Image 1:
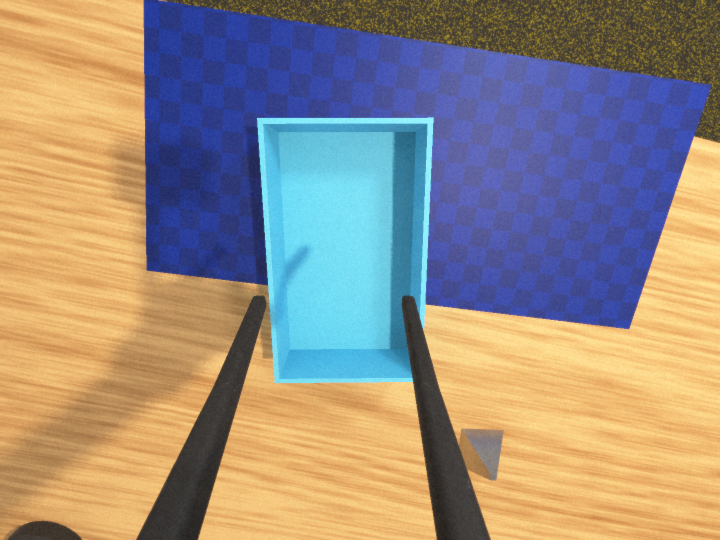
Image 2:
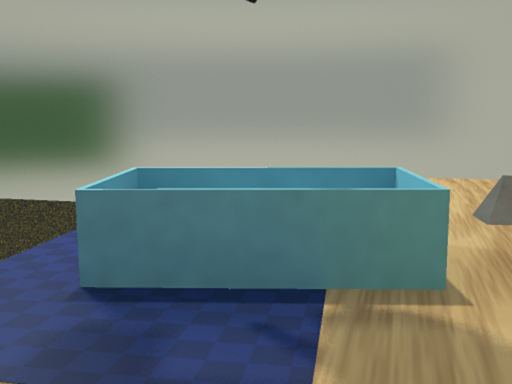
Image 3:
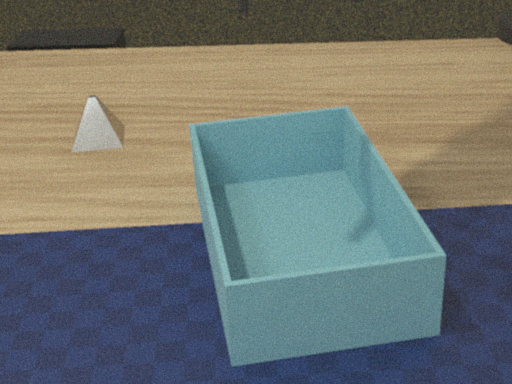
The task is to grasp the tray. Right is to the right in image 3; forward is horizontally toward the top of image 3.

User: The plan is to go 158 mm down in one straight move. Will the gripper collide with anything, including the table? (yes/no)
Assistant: no
